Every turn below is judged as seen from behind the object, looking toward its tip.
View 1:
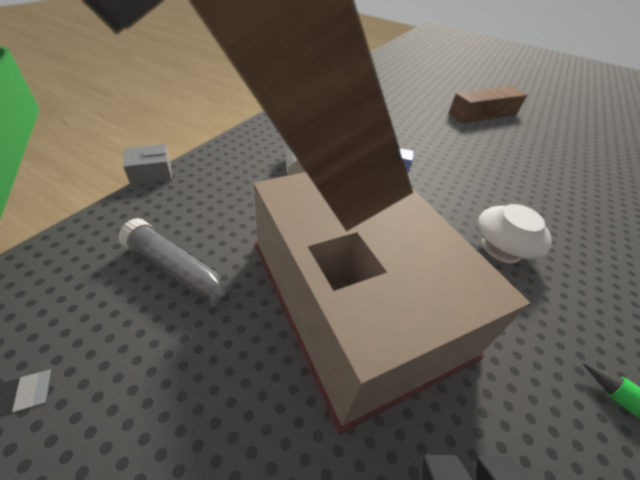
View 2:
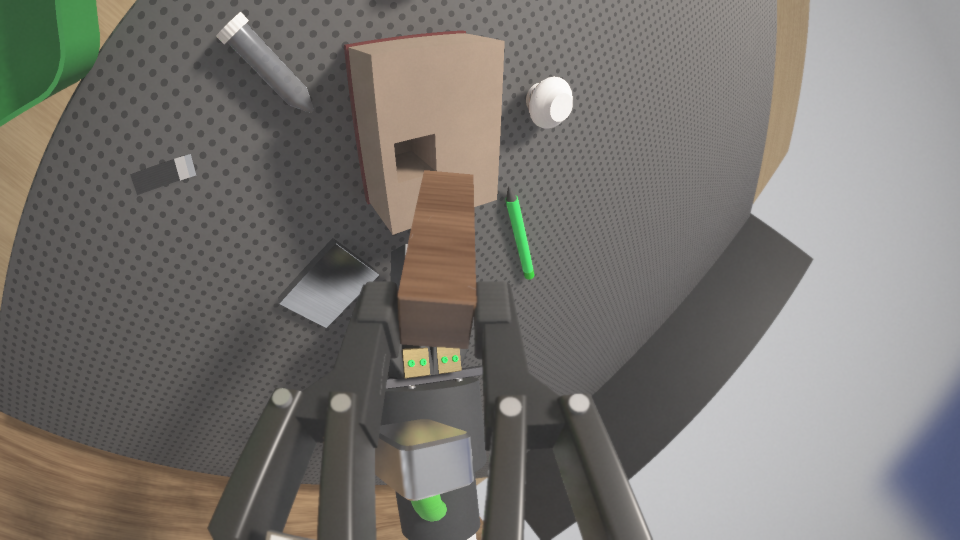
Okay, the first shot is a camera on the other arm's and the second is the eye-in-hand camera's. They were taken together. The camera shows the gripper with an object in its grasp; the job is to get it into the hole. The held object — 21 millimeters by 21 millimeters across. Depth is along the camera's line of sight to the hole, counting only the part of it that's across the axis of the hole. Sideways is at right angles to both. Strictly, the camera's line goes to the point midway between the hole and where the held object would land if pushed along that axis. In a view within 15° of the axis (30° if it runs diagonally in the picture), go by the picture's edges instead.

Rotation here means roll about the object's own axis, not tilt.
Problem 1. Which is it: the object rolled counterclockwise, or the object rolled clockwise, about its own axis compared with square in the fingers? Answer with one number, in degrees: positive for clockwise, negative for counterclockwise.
+6
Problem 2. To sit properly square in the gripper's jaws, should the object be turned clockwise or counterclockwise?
Counterclockwise
